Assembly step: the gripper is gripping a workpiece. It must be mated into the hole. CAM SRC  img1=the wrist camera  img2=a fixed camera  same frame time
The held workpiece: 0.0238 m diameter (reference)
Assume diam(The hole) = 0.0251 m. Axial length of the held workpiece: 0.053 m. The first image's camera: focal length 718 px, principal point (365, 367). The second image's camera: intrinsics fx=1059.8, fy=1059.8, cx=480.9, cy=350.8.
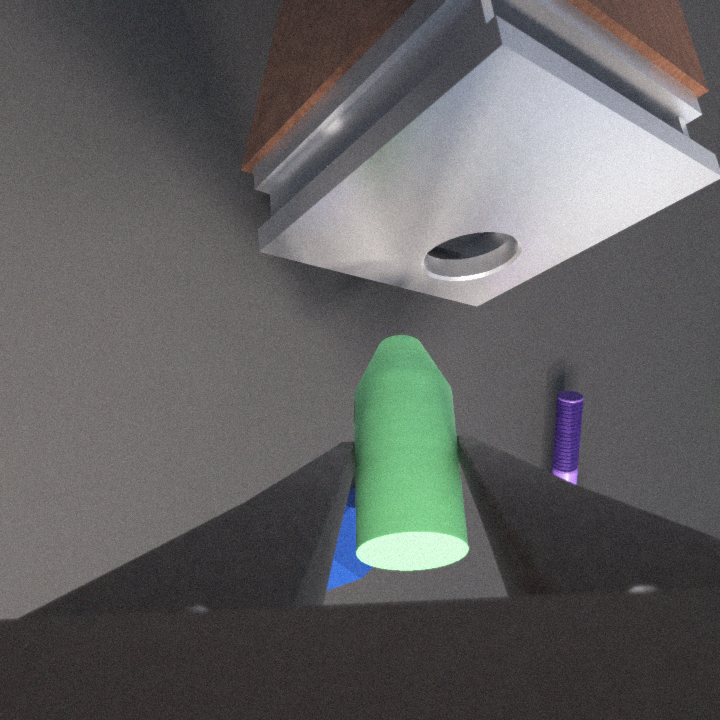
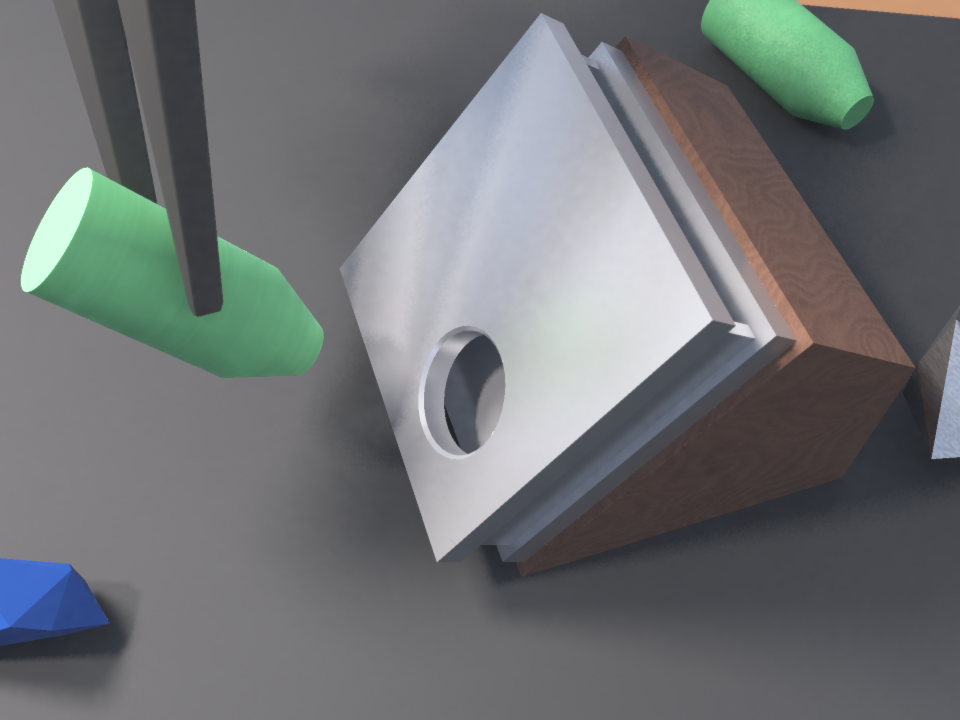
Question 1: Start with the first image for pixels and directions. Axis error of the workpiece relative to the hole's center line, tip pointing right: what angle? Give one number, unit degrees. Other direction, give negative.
+2.8
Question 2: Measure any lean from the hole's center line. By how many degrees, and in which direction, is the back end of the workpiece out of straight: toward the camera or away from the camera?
15.4°, toward the camera
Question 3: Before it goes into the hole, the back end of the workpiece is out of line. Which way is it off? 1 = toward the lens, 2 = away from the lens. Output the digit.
1
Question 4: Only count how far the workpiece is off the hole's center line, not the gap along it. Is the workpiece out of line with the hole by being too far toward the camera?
Yes
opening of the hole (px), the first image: (471, 258)
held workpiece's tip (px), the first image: (399, 348)
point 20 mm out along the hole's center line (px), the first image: (484, 327)
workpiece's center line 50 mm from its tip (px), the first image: (411, 538)
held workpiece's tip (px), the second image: (306, 349)
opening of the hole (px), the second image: (459, 392)
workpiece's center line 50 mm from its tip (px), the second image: (72, 237)
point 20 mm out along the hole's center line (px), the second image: (378, 381)
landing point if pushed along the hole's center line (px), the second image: (398, 363)
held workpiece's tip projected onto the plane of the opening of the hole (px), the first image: (388, 266)
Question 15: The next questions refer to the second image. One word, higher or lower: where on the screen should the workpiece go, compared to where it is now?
lower
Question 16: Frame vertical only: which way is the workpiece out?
Toward the top
